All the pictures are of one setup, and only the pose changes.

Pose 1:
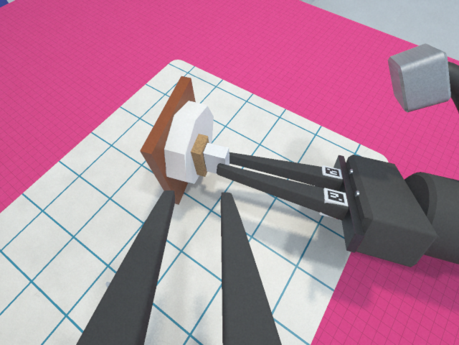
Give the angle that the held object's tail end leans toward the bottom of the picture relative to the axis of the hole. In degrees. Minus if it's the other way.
0

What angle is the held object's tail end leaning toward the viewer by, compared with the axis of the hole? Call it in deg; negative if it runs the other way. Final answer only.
0

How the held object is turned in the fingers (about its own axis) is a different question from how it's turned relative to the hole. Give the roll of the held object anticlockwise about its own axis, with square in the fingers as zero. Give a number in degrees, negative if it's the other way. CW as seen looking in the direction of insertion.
31

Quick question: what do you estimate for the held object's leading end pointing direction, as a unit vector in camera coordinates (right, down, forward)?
[-0.96, -0.25, 0.15]

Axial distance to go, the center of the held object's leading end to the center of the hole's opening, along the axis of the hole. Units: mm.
0.1 mm

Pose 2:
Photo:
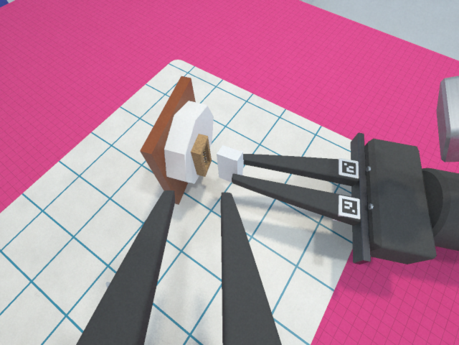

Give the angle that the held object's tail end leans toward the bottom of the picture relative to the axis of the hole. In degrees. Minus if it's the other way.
6

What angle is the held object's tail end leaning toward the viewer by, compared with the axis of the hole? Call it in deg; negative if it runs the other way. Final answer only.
9

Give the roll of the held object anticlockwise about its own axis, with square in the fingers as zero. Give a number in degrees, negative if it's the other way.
-11

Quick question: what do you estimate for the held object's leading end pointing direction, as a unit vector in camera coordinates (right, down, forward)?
[-0.89, -0.34, 0.30]

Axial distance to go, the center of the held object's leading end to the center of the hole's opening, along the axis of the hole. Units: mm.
13.6 mm

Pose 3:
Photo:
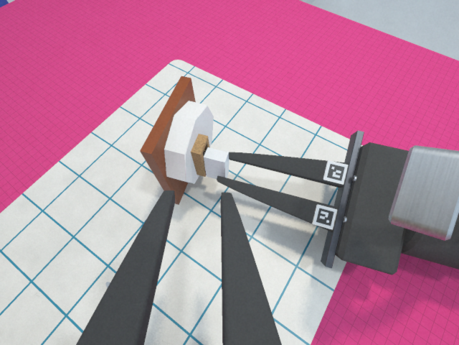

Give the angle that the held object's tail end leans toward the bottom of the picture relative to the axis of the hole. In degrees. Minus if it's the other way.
0

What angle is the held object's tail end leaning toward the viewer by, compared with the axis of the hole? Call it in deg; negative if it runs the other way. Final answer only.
0

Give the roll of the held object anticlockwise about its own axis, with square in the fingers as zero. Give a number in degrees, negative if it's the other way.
-27

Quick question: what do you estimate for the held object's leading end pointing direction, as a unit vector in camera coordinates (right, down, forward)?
[-0.96, -0.25, 0.15]

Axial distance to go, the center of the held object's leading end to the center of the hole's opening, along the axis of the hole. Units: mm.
0.2 mm

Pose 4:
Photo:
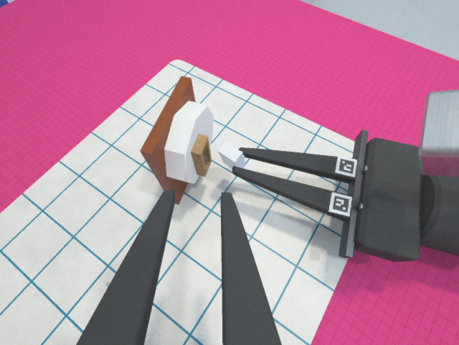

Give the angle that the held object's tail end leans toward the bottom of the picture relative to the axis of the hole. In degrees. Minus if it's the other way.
19

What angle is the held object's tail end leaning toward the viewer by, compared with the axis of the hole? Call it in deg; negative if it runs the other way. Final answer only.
10

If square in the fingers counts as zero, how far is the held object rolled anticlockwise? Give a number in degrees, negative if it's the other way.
5

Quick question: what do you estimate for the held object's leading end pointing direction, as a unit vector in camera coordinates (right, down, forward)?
[-0.79, -0.54, 0.28]

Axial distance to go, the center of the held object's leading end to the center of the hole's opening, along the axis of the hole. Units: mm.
11.6 mm

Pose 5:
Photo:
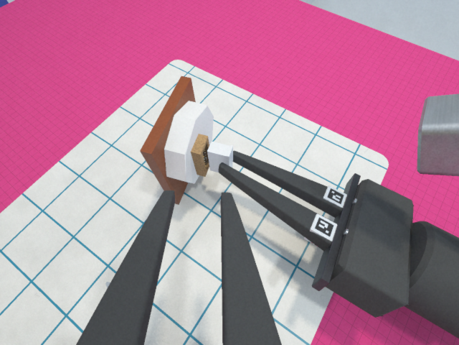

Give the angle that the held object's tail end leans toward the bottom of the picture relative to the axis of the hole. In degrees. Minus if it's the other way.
0

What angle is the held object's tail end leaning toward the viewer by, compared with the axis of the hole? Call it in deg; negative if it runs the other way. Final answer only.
0

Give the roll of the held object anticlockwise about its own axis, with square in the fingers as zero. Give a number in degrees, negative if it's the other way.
17

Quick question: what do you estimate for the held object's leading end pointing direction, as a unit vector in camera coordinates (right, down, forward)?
[-0.96, -0.25, 0.15]

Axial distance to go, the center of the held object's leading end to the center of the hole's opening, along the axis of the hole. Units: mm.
3.0 mm

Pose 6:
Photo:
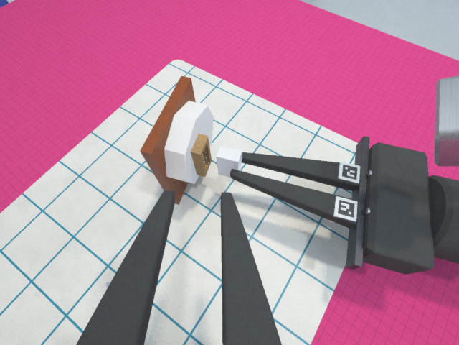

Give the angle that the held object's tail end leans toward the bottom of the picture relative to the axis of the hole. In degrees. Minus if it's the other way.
0

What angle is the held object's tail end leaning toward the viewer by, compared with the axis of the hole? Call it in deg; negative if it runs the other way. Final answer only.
0

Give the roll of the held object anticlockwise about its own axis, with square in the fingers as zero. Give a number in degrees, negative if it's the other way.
0

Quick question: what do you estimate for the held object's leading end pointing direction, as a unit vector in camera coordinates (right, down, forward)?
[-0.96, -0.25, 0.15]

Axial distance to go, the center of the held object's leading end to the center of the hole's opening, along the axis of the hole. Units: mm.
11.7 mm

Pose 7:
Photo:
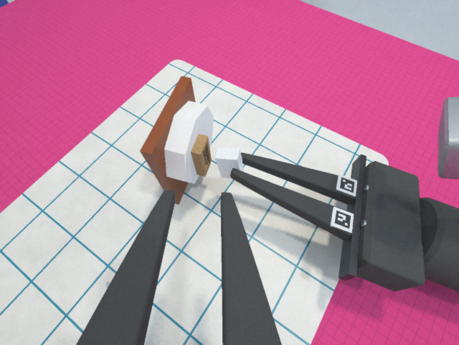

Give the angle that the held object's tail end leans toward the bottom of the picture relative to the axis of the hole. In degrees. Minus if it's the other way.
-9

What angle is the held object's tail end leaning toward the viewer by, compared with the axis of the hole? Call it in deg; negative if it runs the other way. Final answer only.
4

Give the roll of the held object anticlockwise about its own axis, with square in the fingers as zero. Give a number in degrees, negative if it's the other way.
7

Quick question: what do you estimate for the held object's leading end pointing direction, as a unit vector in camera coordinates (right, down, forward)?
[-0.97, -0.08, 0.22]

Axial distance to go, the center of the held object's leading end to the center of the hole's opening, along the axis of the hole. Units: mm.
12.9 mm

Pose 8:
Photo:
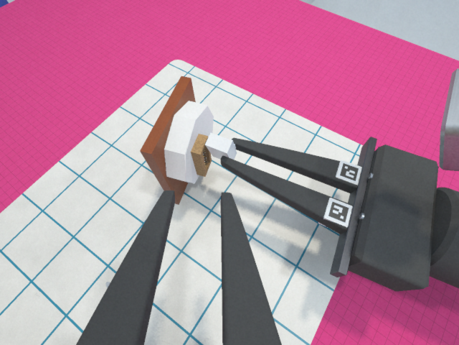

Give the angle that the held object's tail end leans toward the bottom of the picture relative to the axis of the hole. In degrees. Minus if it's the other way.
7

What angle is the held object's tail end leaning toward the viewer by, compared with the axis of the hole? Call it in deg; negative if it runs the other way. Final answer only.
3

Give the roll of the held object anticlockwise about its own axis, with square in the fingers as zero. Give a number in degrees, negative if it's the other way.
16

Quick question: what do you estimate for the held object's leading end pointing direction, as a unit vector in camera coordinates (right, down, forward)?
[-0.91, -0.36, 0.20]

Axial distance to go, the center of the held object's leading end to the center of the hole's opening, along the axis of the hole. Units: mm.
4.7 mm
